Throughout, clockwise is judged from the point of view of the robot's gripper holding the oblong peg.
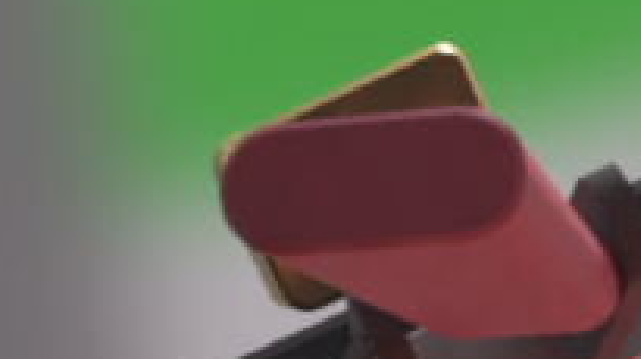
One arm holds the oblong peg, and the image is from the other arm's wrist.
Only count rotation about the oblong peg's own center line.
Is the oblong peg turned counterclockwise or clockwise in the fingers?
counterclockwise
